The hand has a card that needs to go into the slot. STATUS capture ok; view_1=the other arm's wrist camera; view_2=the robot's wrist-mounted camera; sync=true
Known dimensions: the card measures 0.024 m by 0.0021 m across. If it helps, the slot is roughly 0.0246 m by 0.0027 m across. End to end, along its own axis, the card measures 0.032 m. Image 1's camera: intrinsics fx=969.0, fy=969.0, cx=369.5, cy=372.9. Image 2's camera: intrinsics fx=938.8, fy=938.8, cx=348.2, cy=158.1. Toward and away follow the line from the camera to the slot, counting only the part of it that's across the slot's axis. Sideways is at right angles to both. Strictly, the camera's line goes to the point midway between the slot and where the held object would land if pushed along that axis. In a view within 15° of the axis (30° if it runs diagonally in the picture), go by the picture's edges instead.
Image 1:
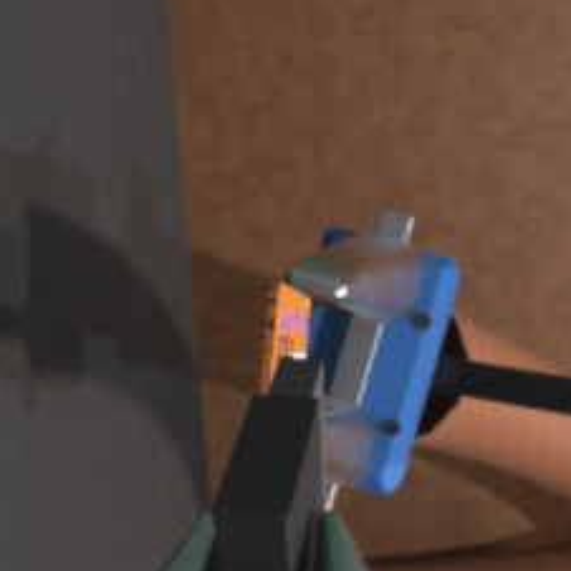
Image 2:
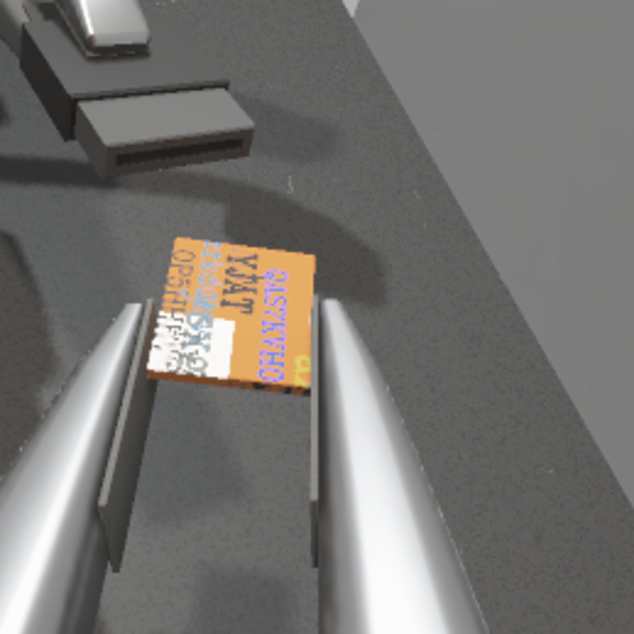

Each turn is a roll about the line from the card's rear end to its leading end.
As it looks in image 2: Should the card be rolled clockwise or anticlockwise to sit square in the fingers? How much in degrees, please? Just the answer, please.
10° anticlockwise
